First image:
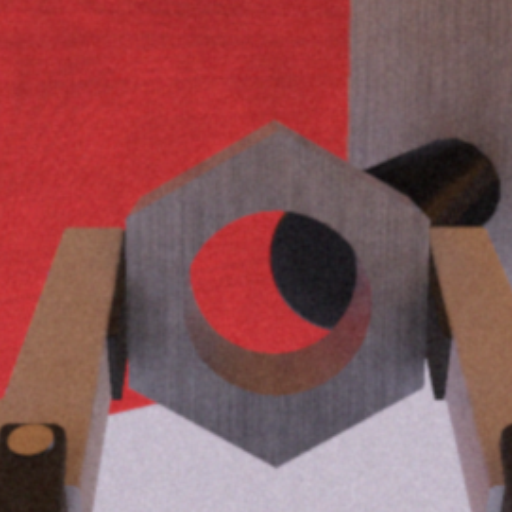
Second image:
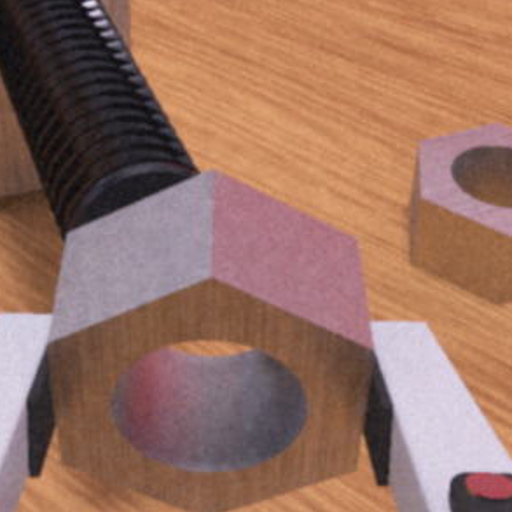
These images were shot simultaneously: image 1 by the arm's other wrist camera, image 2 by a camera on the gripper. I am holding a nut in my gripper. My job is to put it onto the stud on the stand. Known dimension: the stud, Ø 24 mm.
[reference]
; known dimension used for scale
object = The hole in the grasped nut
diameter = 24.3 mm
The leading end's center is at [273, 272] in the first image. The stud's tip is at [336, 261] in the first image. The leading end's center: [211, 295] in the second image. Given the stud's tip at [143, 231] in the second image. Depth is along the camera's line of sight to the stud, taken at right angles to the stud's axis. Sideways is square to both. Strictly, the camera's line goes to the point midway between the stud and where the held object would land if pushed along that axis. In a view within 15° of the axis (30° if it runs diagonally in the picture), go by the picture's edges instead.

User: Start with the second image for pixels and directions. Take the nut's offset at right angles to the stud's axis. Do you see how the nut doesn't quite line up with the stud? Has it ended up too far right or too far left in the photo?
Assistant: It's ended up too far right.

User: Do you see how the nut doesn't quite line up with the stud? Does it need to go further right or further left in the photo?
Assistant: It needs to go further left.

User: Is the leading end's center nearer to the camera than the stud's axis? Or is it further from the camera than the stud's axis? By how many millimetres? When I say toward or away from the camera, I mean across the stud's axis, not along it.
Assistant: 2.4 mm further

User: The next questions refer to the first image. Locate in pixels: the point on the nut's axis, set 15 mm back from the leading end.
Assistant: [276, 295]

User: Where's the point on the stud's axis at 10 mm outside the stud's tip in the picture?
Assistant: [318, 273]

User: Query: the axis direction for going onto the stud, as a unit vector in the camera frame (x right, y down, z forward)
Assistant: [0.35, -0.18, 0.92]

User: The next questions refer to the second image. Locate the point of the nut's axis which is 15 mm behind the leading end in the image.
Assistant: [209, 377]

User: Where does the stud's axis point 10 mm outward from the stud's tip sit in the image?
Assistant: [164, 274]

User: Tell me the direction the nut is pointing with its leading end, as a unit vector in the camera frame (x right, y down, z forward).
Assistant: [0.03, -0.59, 0.80]

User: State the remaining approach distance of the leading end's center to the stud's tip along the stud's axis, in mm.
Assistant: 15.4 mm

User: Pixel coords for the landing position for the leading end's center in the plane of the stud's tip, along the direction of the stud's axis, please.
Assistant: [176, 228]

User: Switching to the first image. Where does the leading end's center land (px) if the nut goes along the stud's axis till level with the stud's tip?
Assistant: [305, 254]
